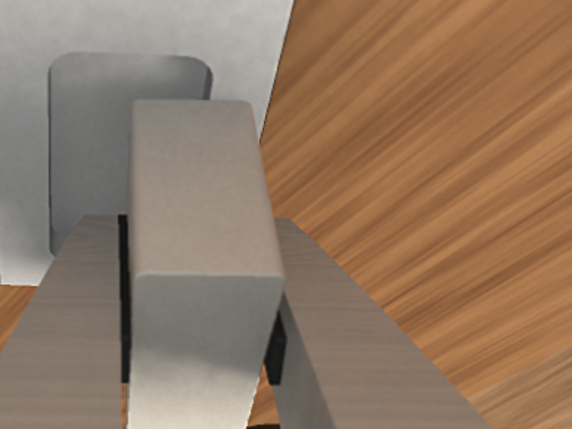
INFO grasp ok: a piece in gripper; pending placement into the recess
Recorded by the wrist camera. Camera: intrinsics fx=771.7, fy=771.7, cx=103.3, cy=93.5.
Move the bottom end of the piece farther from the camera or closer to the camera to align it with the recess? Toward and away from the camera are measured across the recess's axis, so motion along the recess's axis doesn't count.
Closer

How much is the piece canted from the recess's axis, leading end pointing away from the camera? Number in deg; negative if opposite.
0

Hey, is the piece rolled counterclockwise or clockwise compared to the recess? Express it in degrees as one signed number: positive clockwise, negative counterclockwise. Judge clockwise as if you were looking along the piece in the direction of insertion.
-2

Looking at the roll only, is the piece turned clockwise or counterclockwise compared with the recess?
Counterclockwise

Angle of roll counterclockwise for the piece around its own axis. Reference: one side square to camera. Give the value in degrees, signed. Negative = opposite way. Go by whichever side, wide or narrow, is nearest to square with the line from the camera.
-7
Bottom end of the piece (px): (181, 196)
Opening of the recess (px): (122, 173)
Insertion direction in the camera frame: [0.01, -0.66, 0.75]
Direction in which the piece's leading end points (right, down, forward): [0.01, -0.66, 0.75]

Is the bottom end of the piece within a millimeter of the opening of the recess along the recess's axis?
Yes
